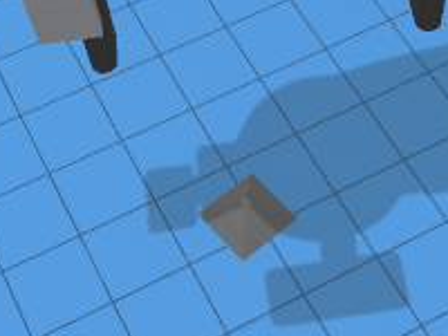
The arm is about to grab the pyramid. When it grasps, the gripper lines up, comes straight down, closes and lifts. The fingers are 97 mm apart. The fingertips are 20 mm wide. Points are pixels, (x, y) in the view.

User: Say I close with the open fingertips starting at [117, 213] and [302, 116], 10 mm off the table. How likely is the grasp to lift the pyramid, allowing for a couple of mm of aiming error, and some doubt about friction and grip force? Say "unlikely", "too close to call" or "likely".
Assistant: unlikely
